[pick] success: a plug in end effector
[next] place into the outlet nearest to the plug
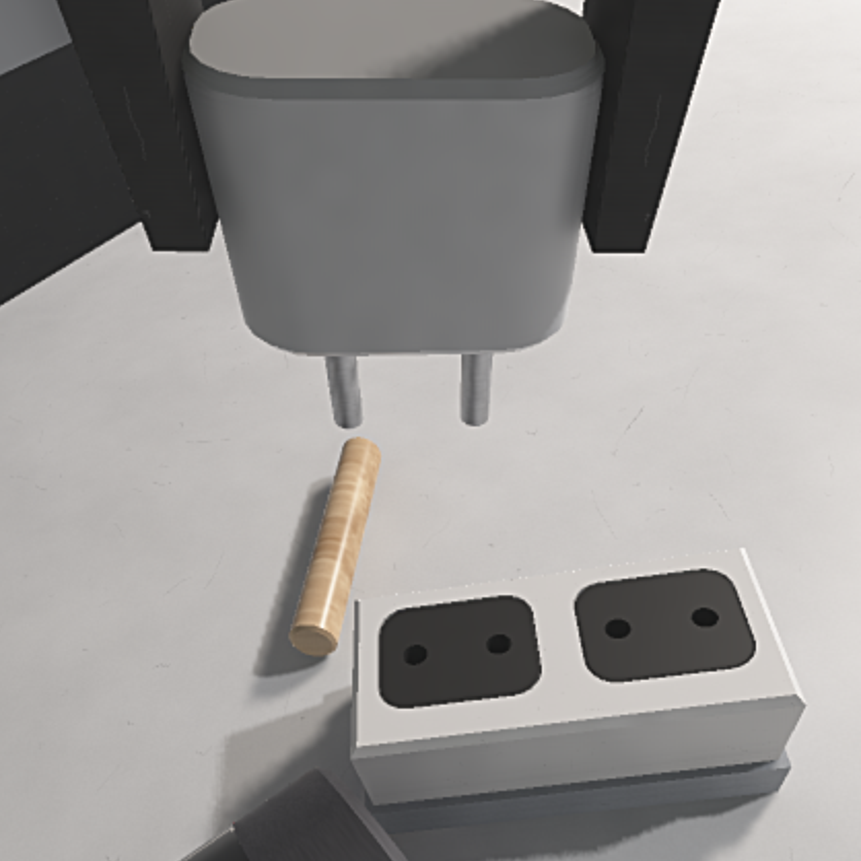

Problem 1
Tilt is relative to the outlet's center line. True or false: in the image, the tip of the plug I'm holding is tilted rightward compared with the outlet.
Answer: False
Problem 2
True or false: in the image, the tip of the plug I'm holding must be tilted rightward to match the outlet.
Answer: True
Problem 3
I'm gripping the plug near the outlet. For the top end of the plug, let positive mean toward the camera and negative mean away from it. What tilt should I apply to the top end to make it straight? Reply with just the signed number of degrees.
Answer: -4.2
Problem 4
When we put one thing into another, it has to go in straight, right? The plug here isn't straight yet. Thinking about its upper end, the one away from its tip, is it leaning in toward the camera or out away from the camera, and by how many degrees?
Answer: In toward the camera, 4.2 degrees.
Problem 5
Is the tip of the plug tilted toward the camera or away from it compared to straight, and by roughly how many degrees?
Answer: Away from the camera, 4.2°
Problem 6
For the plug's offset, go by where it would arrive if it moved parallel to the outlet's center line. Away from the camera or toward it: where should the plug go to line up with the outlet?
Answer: Away from it
